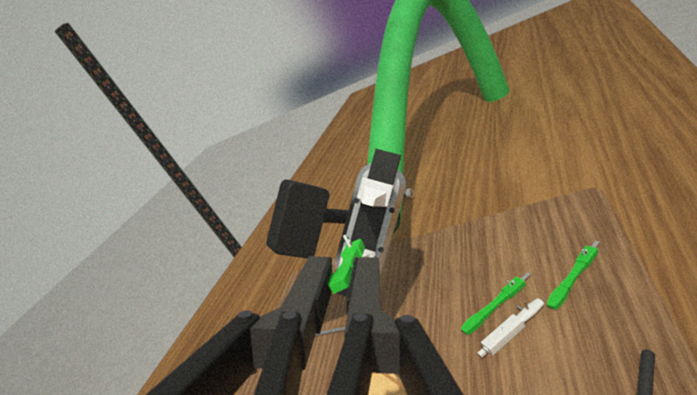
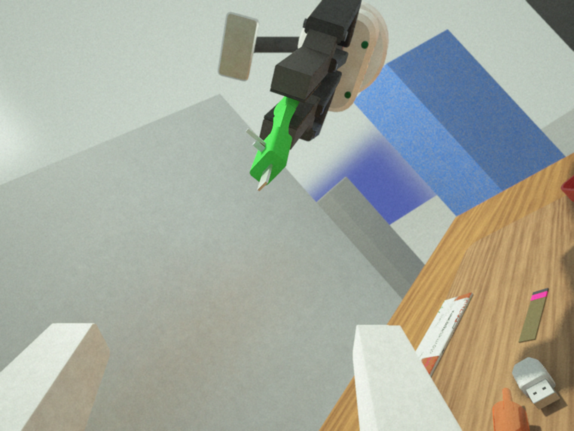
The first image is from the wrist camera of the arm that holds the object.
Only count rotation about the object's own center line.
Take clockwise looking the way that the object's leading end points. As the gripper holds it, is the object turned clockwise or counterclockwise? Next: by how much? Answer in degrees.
counterclockwise, 27°

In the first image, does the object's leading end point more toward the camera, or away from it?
away

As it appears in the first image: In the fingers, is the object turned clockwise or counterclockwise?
counterclockwise

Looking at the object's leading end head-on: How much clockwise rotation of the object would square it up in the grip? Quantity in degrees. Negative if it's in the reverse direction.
-27

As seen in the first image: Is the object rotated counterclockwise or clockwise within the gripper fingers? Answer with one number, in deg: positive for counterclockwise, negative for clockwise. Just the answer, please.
27
